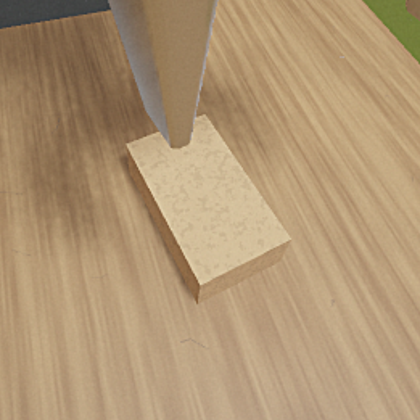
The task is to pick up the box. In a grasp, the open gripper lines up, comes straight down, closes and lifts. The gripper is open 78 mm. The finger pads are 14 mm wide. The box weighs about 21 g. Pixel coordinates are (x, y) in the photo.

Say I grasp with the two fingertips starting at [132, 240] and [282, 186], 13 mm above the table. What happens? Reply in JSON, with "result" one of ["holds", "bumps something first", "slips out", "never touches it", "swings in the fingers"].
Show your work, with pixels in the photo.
Way in: clear.
The fingers overlap it by 11 mm from their tips.
Width at the pads: 45 mm
Once gripped, the pads press on it about 5° from head-on.
Weight: about 21 g
Center of mass: [201, 201], 7 mm horizontally from the middle of where it's gripped
The pads can hold that.
Answer: {"result": "holds"}
